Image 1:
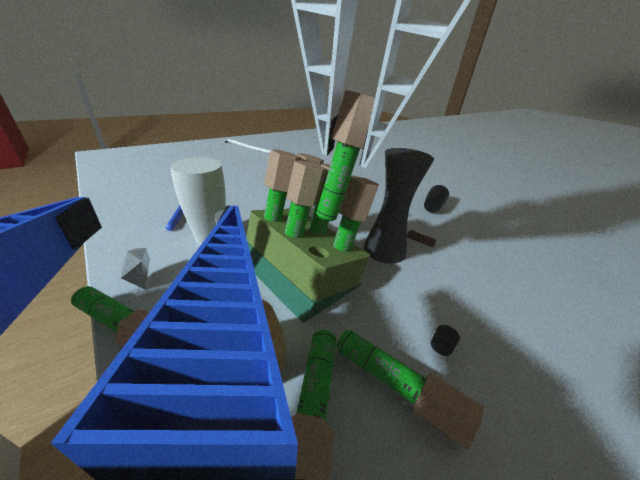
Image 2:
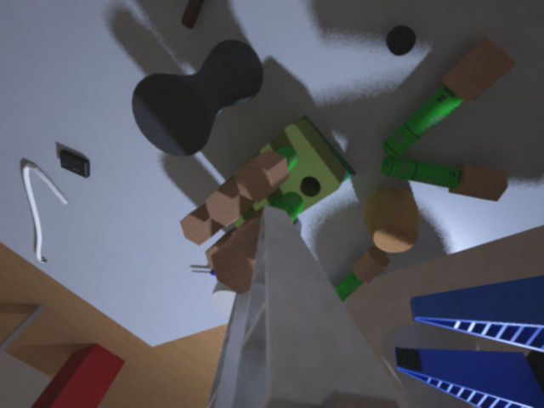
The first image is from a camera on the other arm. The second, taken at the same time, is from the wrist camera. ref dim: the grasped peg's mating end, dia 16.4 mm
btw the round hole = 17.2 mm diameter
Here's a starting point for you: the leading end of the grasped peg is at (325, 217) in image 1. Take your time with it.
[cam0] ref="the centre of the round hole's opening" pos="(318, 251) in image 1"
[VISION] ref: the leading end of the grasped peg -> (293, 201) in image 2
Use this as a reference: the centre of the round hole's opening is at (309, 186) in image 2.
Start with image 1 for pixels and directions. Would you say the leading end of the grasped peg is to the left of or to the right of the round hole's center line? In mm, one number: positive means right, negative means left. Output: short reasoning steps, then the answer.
Tip at (325, 217), round hole at (318, 251)
Gap along the axis ≈ 27.8 mm
Pushed straight in, it lands at (316, 248)
Its miss has a component of 3.0 px left
Scale that way ≈ 1.25 px/mm
Offset = 3.0 / 1.25 = 2.4 mm
Final answer: -2.4
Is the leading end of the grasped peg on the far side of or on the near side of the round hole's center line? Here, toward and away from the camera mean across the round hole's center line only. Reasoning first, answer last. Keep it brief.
Image 1: tip at (325, 217), round hole at (318, 251)
Image 2: tip at (293, 201), round hole at (309, 186)
Let g be the gap along the axis, d the offset away from image 1's camera, and s the offset to the right in image 1
s ≈ -2.4 mm
In image 1 it looks 26.7 mm out along the axis: 0.9 g + 0.44 d = 26.7
In image 2 it looks -2.7 mm across the axis (right is positive): -0.92 d - 0.4 s = -2.7
Solving: g = 27.7 mm, d = 4.0 mm
Final answer: Far side
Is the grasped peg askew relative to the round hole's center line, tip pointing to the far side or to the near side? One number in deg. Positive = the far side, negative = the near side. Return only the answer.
0
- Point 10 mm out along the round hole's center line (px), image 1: (322, 240)
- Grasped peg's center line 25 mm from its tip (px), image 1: (335, 186)
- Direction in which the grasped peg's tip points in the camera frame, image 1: [-0.28, 0.87, 0.40]
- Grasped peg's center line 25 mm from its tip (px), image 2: (280, 216)
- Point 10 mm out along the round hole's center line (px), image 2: (306, 191)
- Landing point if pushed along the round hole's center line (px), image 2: (304, 188)
